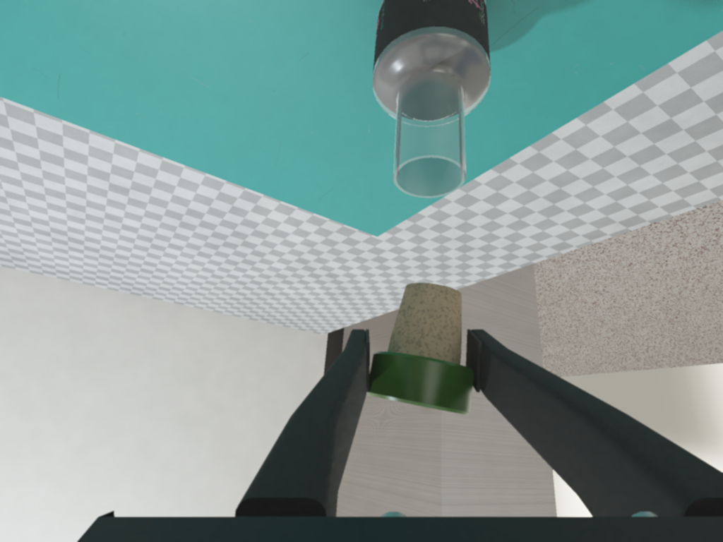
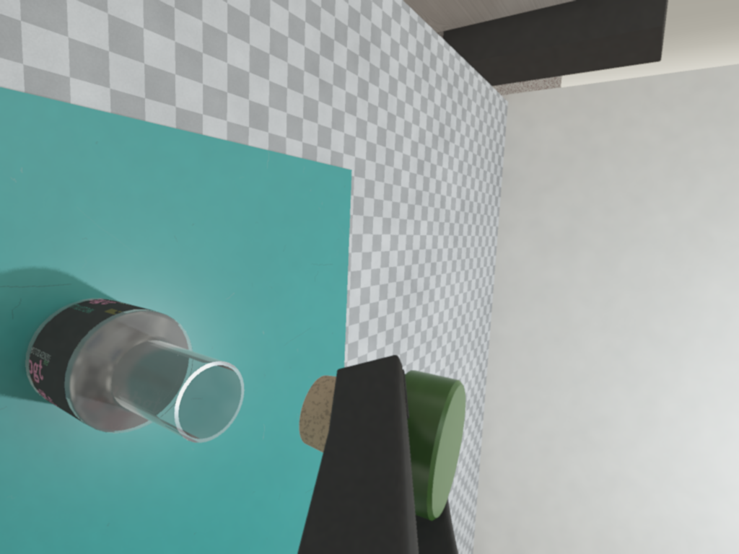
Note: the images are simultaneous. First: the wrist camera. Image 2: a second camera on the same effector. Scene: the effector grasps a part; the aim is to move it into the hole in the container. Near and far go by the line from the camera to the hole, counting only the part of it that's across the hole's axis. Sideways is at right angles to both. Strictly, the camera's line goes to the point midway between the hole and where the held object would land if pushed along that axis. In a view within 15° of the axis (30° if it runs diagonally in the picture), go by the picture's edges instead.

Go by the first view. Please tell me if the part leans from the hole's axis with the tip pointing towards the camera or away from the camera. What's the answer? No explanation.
towards
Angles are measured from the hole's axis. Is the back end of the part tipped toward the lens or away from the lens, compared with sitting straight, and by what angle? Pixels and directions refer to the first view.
Away from the lens, 5°
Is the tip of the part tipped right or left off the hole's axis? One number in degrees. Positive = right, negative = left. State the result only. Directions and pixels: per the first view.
8
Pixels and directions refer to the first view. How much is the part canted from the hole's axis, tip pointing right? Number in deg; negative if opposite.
8
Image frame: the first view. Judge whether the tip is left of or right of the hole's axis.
right
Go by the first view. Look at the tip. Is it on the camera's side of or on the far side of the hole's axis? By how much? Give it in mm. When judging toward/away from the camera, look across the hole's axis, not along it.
far side, 9 mm
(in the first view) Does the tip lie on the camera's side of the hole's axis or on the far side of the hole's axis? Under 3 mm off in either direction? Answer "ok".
far side
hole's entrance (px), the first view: (429, 178)
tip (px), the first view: (433, 291)
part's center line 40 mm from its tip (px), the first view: (417, 397)
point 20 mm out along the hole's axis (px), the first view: (428, 221)
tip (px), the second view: (318, 409)
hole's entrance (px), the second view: (212, 401)
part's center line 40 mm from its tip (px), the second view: (442, 445)
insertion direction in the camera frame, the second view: [-0.83, -0.10, 0.54]
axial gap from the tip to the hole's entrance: 45 mm
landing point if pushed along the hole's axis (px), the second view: (225, 376)
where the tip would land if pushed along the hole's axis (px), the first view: (433, 191)
